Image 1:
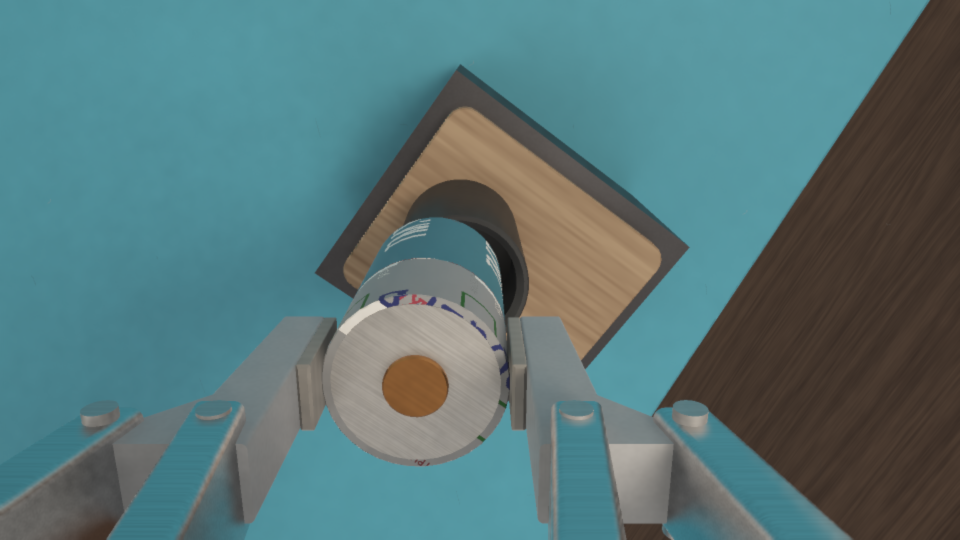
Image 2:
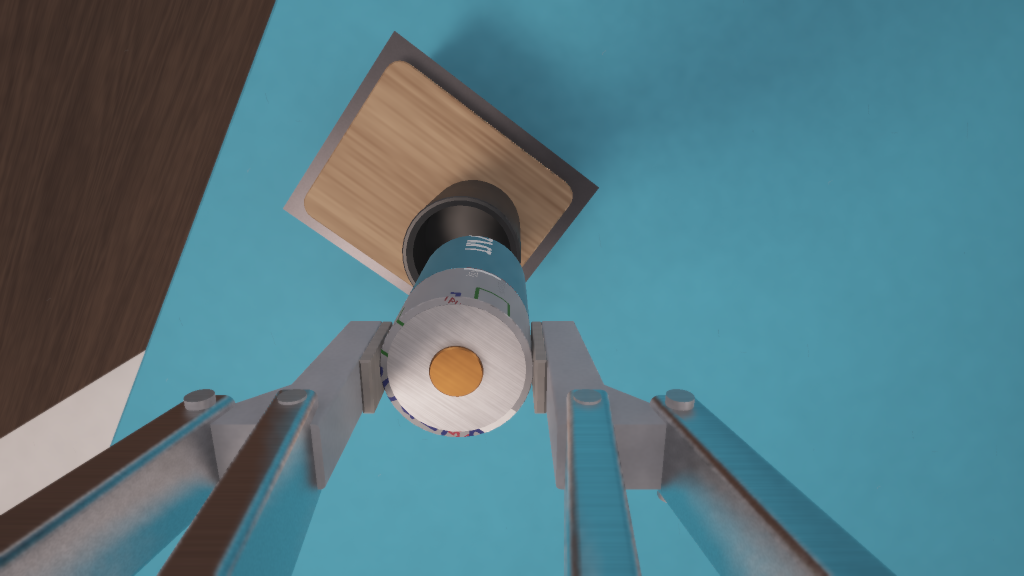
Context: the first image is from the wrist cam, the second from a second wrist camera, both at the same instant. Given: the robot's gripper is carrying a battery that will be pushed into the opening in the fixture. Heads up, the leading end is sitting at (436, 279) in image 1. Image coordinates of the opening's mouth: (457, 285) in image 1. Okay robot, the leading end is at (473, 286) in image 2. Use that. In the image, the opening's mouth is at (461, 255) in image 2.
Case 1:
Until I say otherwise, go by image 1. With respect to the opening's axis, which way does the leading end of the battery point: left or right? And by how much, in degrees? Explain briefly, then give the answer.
Leading end at (436, 279)
50 mm back along its center line: (420, 358)
If it were straight, that would be at (424, 362)
The difference has a component of 3.8 px left
At about 5.29 px/mm, that's 3.8 / 5.29 = 0.7 mm
Its back end leans asin(0.7 / 50) = 1° that way, so its leading end points right
Final answer: Right, 1°
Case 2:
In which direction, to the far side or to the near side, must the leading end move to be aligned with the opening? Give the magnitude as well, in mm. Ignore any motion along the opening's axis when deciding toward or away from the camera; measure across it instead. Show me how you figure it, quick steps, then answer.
Image 1: leading end at (436, 279), opening at (457, 285)
Image 2: leading end at (473, 286), opening at (461, 255)
Let g be the gap along the axis, d the offset away from image 1's camera, and s the offset to the right in image 1
s ≈ -5.7 mm
In image 1 it looks -1.3 mm out along the axis: 0.32 g + 0.94 d + 0.04 s = -1.3
In image 2 it looks 7.4 mm out along the axis: 0.24 g - 0.93 d + 0.28 s = 7.4
Solving: g = 14.3 mm, d = -6.0 mm
Final answer: Far side, 6.0 mm
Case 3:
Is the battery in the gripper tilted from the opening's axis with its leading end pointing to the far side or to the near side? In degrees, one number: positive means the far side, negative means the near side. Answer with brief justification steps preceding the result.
Leading end at (436, 279)
50 mm back along its center line: (420, 358)
If it were straight, that would be at (424, 362)
The difference has a component of 3.7 px to the near side
At about 4.82 px/mm, that's 3.7 / 4.82 = 0.8 mm
Its back end leans asin(0.8 / 50) = 1° that way, so its leading end points to the far side
Final answer: 1
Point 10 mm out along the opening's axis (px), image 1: (456, 297)
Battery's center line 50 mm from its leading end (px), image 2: (460, 349)
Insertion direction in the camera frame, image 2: [0.01, -0.27, 0.96]
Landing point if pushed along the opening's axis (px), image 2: (476, 274)
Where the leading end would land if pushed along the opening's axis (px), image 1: (439, 263)
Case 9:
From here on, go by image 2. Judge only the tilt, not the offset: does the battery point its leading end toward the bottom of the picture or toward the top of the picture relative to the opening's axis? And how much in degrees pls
Up, 1°
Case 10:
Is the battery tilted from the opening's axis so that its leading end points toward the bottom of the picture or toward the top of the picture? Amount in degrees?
Up, 1°
